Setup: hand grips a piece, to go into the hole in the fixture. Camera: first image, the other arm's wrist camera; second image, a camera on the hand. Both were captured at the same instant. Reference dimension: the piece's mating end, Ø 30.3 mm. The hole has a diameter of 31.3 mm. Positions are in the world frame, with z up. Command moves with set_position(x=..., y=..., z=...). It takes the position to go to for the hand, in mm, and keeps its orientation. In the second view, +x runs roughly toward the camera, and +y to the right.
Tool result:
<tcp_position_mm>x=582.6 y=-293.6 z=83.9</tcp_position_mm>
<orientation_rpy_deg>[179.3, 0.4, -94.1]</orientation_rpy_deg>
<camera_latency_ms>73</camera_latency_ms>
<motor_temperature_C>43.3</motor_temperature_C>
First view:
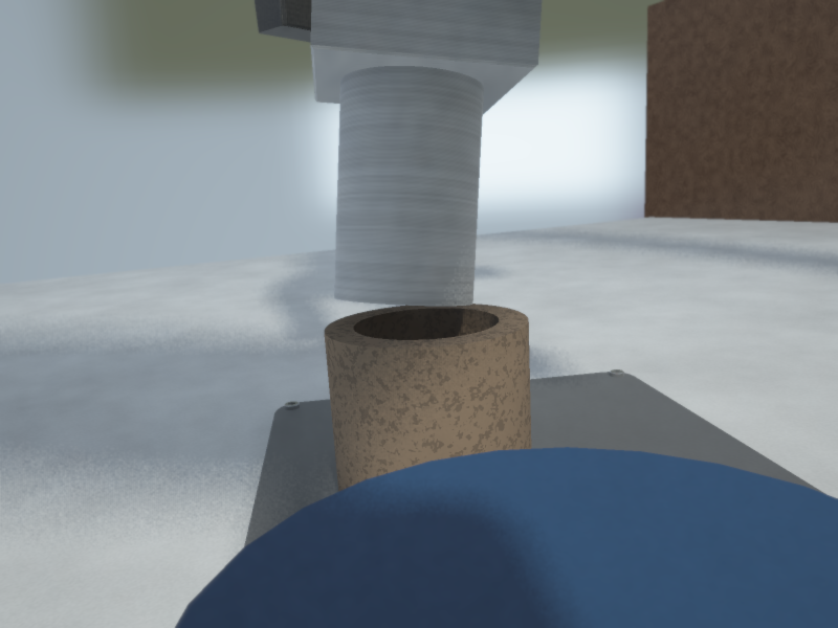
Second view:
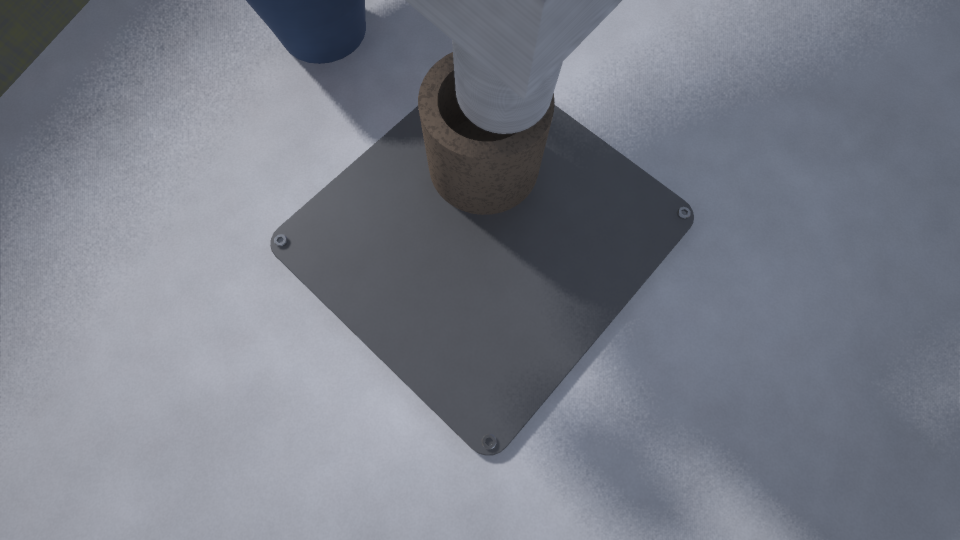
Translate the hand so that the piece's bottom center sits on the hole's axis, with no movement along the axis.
set_position(x=582.8, y=-299.1, z=83.9)
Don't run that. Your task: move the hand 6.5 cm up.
set_position(x=582.6, y=-293.6, z=148.9)
